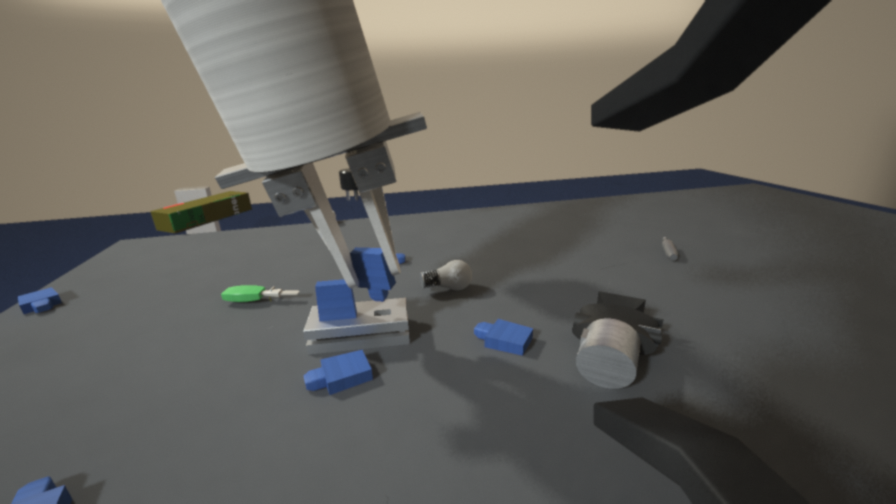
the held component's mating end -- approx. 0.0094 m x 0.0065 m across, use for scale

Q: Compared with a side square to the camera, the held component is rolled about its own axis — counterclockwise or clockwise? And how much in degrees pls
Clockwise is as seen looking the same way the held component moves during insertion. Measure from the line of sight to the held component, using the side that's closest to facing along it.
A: 35° clockwise

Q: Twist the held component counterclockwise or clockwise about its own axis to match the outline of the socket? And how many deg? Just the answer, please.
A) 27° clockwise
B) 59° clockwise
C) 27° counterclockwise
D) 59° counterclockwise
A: C

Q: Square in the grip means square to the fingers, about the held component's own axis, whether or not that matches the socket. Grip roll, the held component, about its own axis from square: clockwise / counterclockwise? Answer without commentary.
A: clockwise

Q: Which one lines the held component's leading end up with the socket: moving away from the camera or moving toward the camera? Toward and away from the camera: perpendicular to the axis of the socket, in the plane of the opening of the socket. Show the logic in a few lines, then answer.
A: Leading end at (380, 299), socket at (382, 312)
Gap along the axis ≈ 10.6 mm
Pushed straight in, it lands at (382, 315)
Its miss has a component of 3.3 px toward the camera
Scale that way ≈ 0.88 px/mm
Offset = 3.3 / 0.88 = 3.8 mm
Final answer: away

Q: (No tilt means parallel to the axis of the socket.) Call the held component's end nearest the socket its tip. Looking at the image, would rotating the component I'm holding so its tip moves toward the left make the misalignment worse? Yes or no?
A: No

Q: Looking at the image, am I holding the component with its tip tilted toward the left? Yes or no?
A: No
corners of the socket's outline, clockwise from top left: (374, 310), (391, 308), (391, 314), (373, 316)
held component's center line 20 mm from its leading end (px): (372, 268)
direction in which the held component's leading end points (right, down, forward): [0.13, 0.86, 0.48]
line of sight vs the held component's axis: 57°
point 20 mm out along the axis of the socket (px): (379, 280)
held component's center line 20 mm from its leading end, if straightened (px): (376, 265)
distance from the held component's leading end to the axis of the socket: 3.7 mm
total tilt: 9°
